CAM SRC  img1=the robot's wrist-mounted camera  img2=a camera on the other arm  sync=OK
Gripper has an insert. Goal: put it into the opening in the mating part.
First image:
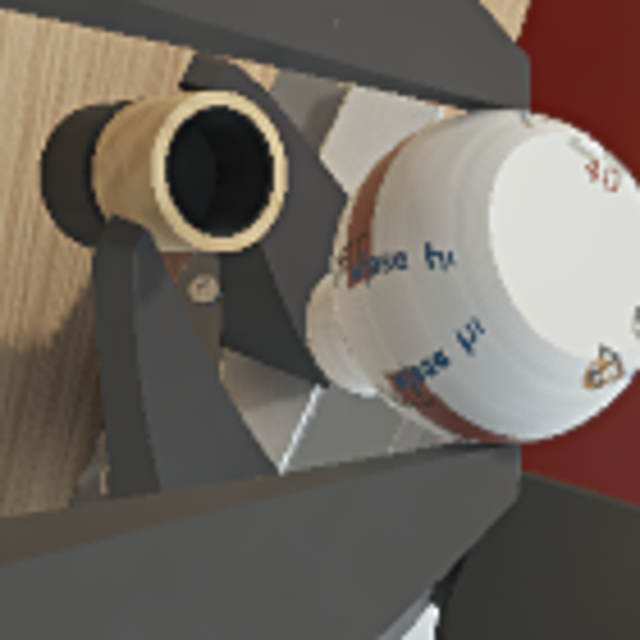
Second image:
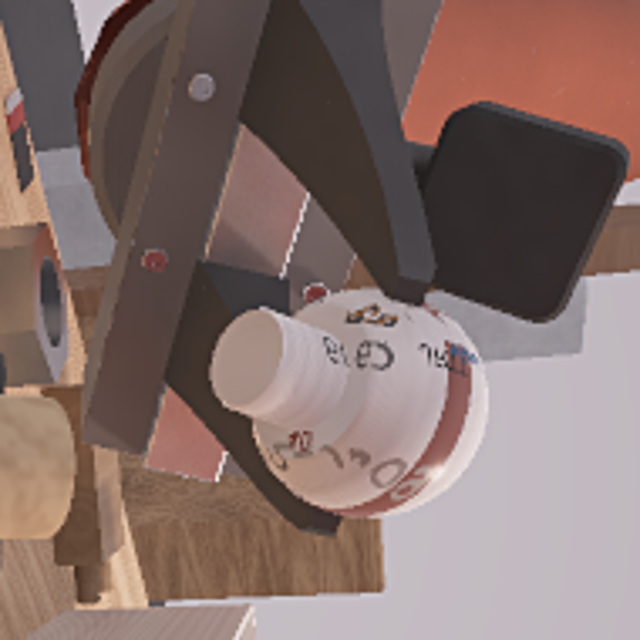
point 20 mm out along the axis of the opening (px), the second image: (198, 471)
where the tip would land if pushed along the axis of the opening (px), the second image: (78, 347)
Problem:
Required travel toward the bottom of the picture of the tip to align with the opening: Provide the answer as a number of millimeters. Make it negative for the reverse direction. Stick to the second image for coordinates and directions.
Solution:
13.3
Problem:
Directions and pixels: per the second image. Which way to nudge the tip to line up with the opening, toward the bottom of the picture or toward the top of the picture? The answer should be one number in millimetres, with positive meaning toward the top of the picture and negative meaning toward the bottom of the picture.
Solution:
-13.3
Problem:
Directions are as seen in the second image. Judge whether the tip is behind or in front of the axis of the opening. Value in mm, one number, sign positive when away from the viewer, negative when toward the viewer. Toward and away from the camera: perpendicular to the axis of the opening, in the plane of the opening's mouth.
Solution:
-7.4
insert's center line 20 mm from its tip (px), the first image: (497, 277)
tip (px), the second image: (245, 358)
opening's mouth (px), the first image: (221, 171)
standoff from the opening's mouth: 20.9 mm
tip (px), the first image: (357, 332)
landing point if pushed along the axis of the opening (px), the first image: (226, 324)
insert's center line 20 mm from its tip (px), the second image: (365, 403)
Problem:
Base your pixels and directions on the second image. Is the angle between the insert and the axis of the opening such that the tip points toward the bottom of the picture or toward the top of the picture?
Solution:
up
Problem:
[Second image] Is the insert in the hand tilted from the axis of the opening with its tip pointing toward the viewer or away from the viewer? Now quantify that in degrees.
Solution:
9° toward
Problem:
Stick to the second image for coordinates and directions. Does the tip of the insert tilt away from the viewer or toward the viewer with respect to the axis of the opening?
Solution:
toward
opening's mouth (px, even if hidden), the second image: (44, 467)
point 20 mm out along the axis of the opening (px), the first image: (346, 165)
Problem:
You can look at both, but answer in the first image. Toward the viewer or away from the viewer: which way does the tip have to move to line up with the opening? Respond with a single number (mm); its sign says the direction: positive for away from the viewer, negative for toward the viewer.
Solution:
-0.6
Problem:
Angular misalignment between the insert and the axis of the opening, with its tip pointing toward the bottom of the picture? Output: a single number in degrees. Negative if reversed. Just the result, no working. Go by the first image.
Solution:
15
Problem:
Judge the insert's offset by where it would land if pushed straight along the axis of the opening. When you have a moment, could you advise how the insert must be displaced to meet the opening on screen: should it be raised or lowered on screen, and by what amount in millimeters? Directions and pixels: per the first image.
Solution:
Raised, 15.2 mm
